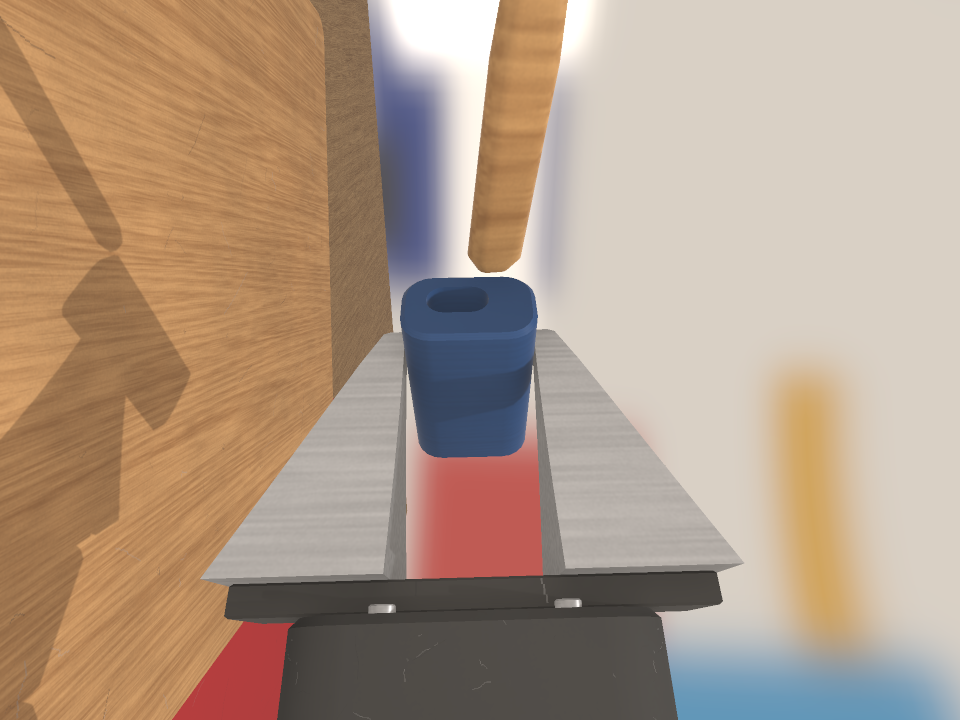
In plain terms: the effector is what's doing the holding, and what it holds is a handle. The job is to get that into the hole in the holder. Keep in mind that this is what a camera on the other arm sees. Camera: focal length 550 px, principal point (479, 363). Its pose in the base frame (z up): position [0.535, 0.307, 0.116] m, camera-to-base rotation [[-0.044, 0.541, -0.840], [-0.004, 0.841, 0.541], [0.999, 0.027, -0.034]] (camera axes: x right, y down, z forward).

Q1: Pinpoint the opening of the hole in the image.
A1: (457, 299)
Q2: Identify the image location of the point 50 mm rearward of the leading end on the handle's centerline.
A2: (526, 50)
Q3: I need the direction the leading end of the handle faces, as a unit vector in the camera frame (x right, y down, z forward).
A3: [-0.11, 0.66, 0.75]
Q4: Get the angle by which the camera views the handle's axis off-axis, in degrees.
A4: 52°
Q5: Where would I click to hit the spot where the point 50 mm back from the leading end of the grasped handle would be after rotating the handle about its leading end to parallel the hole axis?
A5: (496, 48)
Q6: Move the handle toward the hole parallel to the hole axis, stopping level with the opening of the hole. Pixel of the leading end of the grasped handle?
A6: (492, 268)
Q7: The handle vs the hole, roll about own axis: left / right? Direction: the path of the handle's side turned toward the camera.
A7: Right
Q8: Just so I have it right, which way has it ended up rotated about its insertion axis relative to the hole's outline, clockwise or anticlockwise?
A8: Anticlockwise
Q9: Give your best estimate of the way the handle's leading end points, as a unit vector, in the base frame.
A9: [-0.27, 0.96, -0.11]
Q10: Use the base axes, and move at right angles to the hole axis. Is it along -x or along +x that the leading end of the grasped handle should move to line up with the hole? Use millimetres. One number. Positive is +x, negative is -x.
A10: +11
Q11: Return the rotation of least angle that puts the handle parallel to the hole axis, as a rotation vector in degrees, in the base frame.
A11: [6, 2, 0]
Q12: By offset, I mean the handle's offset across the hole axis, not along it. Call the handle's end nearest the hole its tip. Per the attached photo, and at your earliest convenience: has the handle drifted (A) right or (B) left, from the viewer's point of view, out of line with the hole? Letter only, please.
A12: A
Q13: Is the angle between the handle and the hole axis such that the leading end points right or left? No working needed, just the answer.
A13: Left
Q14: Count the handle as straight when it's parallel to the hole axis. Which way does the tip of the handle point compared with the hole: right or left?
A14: Left
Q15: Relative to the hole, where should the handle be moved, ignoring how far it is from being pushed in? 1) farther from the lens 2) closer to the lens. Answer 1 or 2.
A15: 2
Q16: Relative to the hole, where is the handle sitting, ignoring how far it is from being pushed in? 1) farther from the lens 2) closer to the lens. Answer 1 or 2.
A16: 1
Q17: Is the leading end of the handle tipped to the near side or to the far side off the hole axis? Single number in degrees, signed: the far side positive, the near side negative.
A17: 0
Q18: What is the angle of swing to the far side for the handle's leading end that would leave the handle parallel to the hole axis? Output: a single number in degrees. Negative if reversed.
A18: 0
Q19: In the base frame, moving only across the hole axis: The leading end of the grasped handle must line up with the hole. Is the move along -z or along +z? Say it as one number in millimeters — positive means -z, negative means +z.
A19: +8
